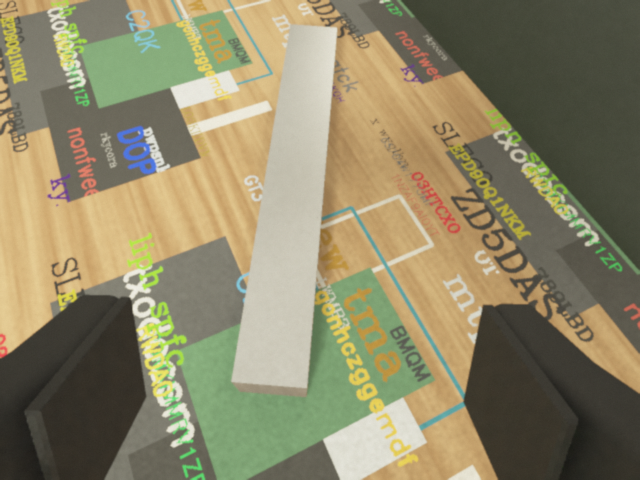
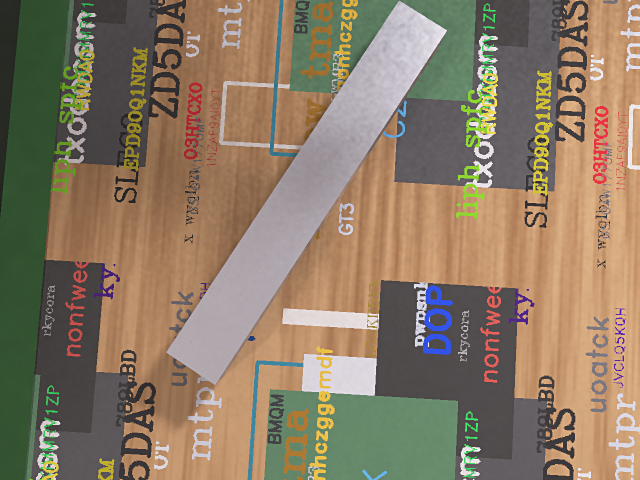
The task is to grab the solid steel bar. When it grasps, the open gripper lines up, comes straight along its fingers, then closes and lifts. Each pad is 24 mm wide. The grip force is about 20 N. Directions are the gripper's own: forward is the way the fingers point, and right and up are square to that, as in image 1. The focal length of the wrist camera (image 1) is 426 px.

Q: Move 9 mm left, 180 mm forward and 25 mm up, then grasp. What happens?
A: It slips out of the fingers as they lift.
